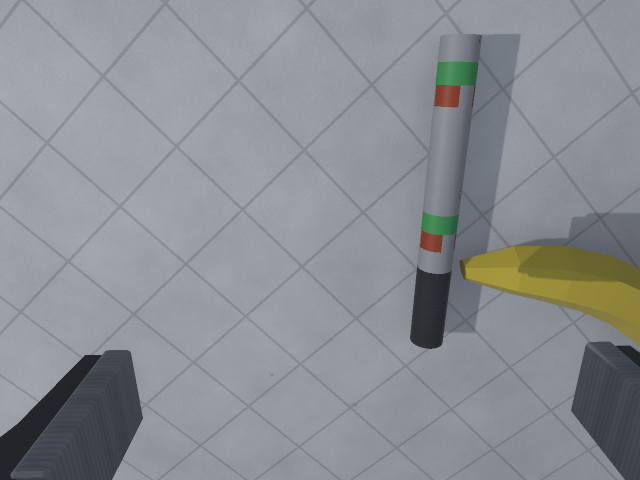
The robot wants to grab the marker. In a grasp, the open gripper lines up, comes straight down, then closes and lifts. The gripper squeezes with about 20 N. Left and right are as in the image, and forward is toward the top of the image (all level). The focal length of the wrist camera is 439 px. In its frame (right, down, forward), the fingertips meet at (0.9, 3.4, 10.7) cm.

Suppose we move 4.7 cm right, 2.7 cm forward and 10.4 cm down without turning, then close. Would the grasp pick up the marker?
Yes.

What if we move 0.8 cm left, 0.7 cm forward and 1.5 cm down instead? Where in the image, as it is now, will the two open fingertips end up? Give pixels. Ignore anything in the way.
(123, 328) and (521, 321)

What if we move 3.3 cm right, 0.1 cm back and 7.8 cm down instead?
(289, 262) and (547, 258)

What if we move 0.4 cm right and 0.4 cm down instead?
(160, 375) and (585, 367)

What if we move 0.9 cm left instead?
(100, 385) and (540, 377)

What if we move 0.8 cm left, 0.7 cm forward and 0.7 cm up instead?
(82, 381) and (564, 372)

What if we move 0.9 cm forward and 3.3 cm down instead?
(175, 292) and (522, 286)
